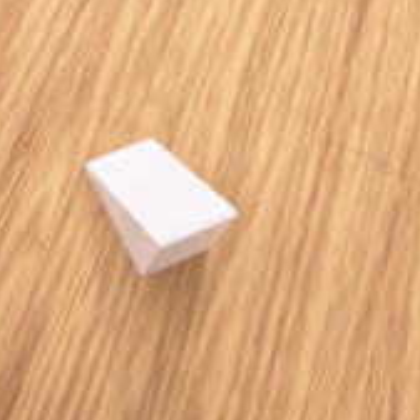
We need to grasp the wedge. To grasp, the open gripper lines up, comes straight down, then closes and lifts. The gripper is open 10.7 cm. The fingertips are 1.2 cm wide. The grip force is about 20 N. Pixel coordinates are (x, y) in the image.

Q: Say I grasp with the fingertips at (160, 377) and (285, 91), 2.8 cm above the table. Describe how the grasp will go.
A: A finger catches its edge, and pushes it aside.
